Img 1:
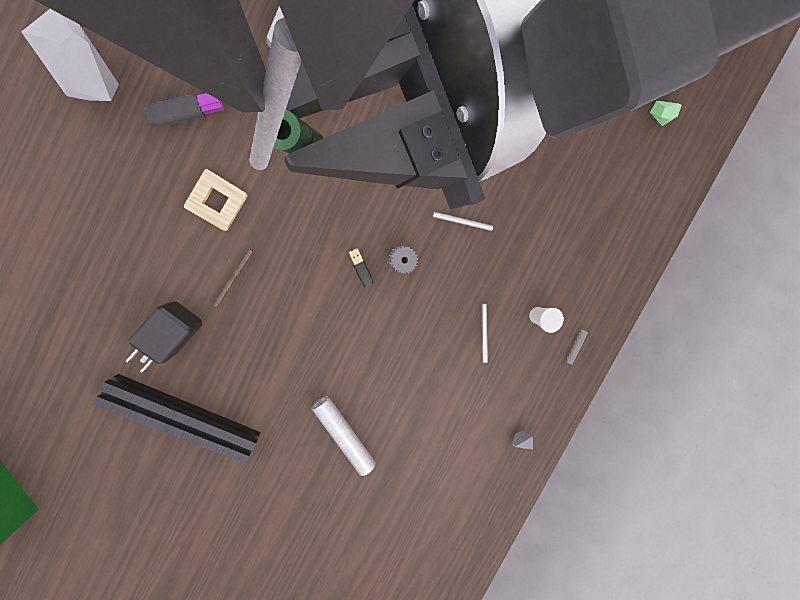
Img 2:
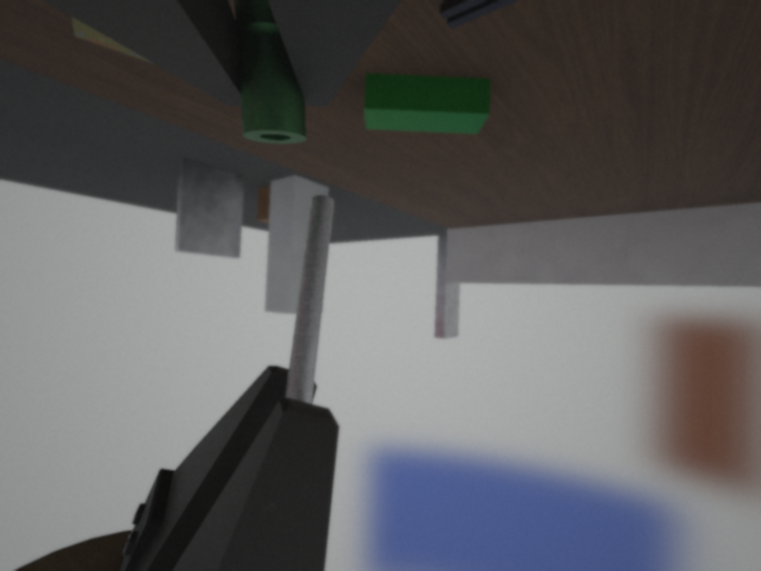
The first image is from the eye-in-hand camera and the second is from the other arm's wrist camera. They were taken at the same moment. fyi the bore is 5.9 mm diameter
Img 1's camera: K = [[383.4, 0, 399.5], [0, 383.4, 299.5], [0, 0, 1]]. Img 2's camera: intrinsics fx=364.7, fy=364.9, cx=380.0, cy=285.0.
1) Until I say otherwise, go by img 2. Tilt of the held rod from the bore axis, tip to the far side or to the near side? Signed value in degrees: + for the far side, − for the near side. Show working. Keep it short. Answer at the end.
If it were straight, the held rod would be seen about 88° from end-on
It's seen about 59° from end-on
Its back end leans 88 - 59 = 29° to the near side, so its tip points to the far side
=> 29
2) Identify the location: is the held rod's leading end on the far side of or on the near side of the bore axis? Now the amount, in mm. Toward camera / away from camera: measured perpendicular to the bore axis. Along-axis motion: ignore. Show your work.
Img 2: tip at (322, 201), bore at (275, 137)
Img 1: tip at (258, 161), bore at (281, 129)
Let g be the gap along the axis, d the offset away from img 2's camera, and s the offset to the right in img 2
s ≈ 9.1 mm
In img 2 it looks 12.4 mm out along the axis: 0.98 g + 0.19 d - 0.01 s = 12.4
In img 1 it looks 2.4 mm out along the axis: 0.31 g + 0.74 d - 0.6 s = 2.4
Solving: g = 11.6 mm, d = 5.7 mm
=> Far side, 5.7 mm
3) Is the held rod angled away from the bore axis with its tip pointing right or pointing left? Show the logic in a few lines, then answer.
Tip at (322, 201)
30 mm back along its center line: (306, 336)
If it were straight, that would be at (326, 332)
The difference has a component of 22.2 px left
At about 4.76 px/mm, that's 22.2 / 4.76 = 4.7 mm
Its back end leans asin(4.7 / 30) = 9° that way, so its tip points right
=> Right
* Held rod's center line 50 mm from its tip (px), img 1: (284, 59)
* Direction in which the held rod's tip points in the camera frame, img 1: [-0.42, 0.01, 0.91]
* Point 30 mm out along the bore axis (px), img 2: (283, 289)
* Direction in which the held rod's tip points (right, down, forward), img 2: [0.06, -0.94, 0.32]
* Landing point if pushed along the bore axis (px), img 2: (321, 145)
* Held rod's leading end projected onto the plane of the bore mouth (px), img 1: (272, 164)
